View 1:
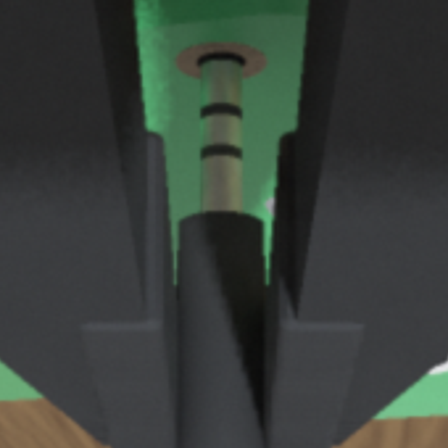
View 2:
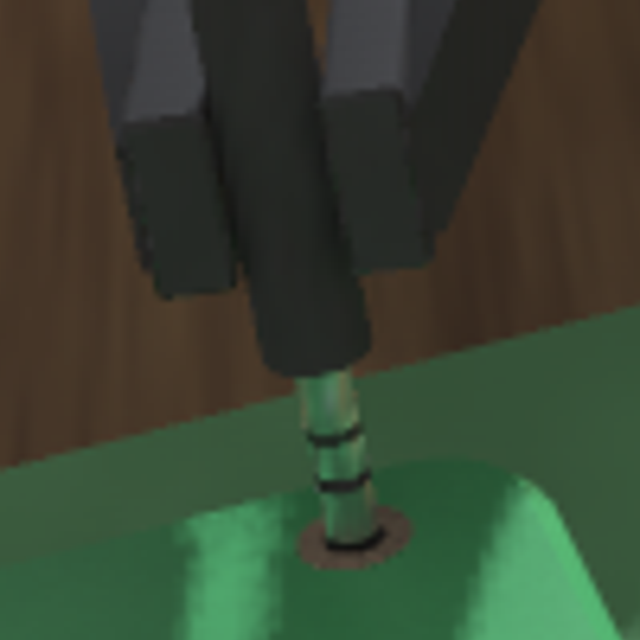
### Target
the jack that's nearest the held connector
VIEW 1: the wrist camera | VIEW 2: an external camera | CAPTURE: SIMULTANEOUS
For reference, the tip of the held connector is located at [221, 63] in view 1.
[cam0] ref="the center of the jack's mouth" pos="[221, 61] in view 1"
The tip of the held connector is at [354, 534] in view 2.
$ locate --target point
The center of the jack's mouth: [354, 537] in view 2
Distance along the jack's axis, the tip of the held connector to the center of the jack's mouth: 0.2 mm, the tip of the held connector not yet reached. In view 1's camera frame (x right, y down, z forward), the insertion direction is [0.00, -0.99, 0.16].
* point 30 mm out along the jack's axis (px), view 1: [221, 415]
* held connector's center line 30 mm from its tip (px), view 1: [221, 417]
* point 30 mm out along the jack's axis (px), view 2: [272, 128]
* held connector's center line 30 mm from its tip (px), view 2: [272, 126]
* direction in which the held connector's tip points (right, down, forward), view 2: [0.17, 0.89, 0.43]
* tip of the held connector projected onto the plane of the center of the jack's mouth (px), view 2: [354, 537]
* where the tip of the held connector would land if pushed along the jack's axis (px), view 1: [221, 61]
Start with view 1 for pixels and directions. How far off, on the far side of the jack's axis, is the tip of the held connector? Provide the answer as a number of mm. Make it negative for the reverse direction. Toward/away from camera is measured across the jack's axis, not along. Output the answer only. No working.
-0.1
